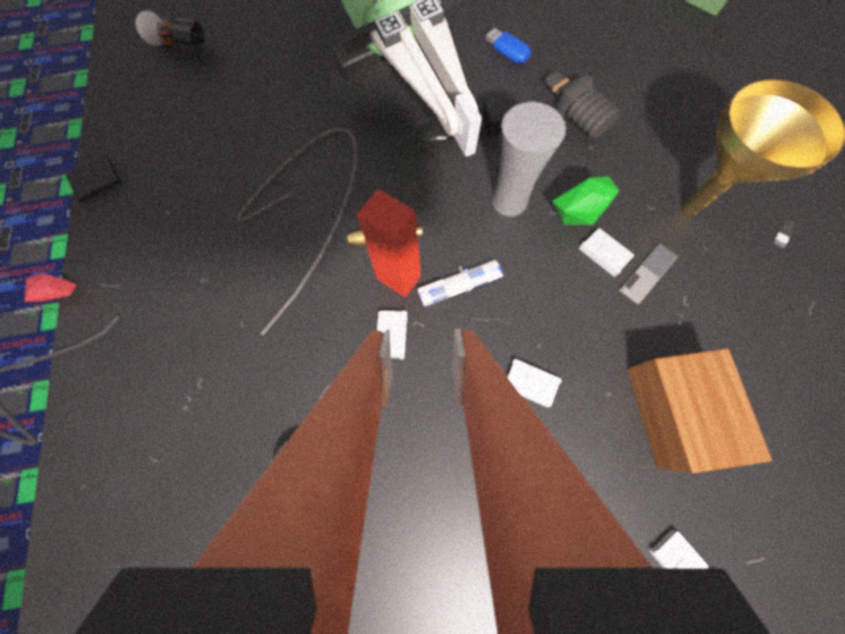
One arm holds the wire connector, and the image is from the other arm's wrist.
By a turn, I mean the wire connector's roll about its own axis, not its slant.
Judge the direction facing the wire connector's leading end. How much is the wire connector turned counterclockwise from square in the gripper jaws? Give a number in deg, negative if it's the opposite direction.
-4.1
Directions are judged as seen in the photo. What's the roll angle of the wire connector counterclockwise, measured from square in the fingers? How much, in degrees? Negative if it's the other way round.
-4.1
